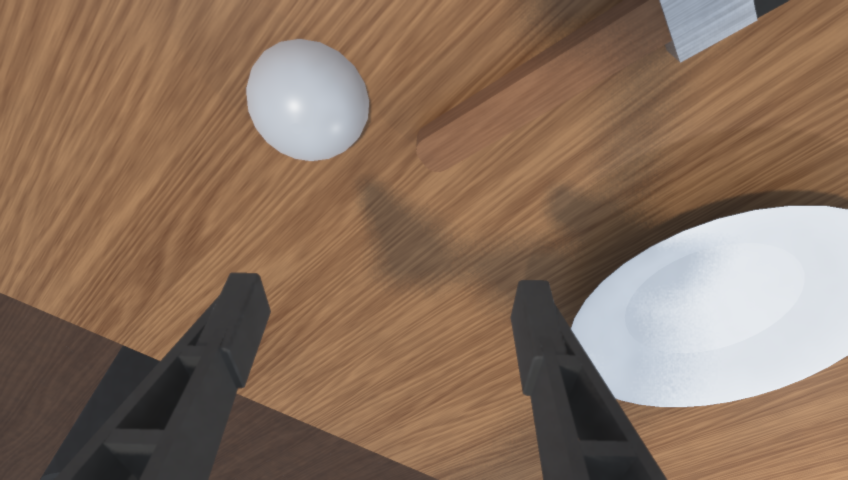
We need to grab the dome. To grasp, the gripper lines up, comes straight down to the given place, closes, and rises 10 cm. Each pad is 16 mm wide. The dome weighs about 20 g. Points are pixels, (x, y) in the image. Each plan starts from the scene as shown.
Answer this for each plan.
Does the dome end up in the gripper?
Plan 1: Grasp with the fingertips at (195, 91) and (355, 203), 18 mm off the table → No.
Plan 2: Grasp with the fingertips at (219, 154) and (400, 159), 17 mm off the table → No.
